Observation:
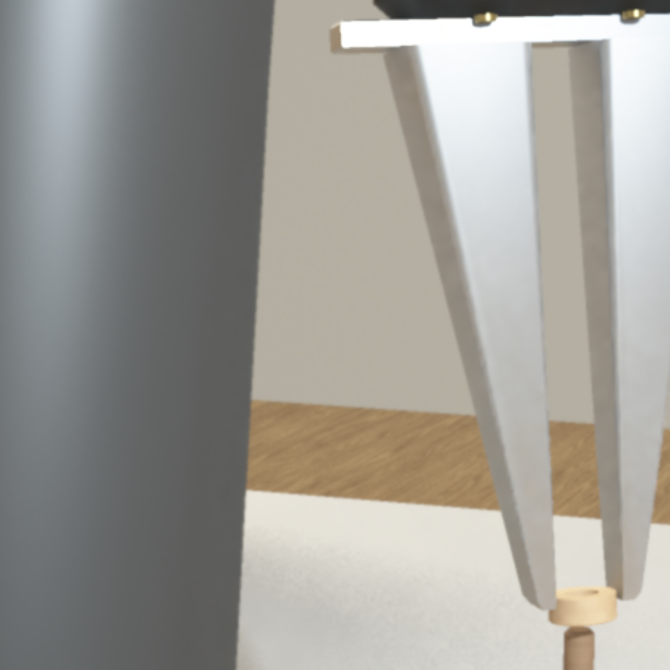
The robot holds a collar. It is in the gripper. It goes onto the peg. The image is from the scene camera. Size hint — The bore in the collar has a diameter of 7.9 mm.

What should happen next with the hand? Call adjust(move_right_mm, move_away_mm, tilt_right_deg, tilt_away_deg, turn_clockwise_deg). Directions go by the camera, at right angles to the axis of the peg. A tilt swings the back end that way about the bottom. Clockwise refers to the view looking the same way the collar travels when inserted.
adjust(-0.7, 5.1, 5, -4, 0)
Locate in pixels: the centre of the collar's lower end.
(583, 619)
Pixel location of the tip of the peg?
(579, 628)
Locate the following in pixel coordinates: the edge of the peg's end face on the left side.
(568, 628)
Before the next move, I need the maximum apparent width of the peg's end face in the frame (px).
22 px
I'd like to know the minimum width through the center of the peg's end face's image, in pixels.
6 px
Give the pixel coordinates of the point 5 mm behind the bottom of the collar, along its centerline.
(581, 597)
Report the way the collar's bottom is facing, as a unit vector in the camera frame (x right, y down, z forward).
[0.06, 1.00, 0.02]
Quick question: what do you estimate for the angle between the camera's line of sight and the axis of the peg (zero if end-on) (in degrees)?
74°
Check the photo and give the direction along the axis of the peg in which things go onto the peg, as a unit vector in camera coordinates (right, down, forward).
[-0.03, 1.00, 0.09]
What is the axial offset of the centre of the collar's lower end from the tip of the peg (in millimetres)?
3.6 mm
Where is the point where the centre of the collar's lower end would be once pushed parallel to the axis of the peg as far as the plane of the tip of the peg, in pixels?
(582, 635)
